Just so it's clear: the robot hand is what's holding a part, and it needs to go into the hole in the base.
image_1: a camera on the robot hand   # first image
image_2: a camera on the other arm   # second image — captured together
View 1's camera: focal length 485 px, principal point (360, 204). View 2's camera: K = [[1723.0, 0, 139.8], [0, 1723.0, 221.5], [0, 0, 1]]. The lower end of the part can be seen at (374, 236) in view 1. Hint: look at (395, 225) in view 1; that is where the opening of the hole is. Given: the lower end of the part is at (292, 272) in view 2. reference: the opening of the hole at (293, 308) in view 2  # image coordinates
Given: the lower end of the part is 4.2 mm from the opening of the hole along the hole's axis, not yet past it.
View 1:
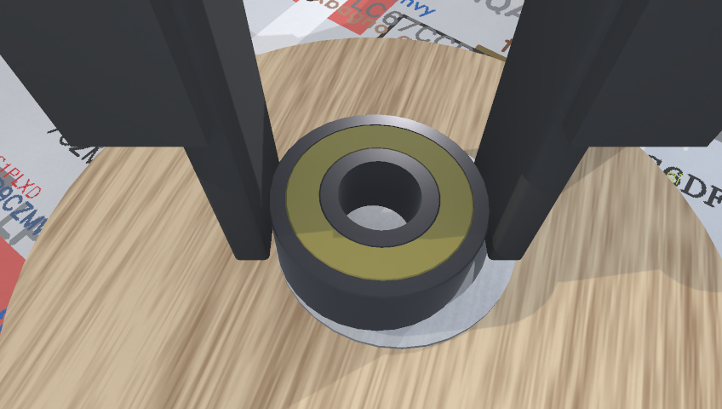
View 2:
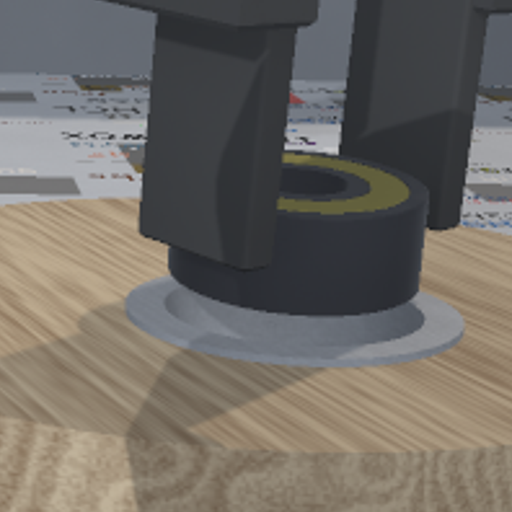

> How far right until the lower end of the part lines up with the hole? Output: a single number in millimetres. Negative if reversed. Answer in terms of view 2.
+0.5

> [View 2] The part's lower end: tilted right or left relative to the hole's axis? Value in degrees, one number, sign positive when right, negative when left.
-1

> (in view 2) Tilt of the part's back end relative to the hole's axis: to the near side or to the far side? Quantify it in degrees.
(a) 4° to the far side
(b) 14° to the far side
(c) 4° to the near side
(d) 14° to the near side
c

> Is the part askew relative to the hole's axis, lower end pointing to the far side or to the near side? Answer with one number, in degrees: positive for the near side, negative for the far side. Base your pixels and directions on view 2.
-4

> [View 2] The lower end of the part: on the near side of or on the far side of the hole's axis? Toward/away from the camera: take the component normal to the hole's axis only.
Far side
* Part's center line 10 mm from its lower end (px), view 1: (377, 210)
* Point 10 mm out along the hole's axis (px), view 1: (398, 203)
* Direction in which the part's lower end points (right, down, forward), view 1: [-0.04, 0.56, 0.83]
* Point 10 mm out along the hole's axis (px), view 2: (297, 248)
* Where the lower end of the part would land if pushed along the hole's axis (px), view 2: (291, 297)
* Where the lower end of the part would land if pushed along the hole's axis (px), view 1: (374, 244)

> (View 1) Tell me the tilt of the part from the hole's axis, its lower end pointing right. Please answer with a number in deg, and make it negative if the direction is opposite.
-2
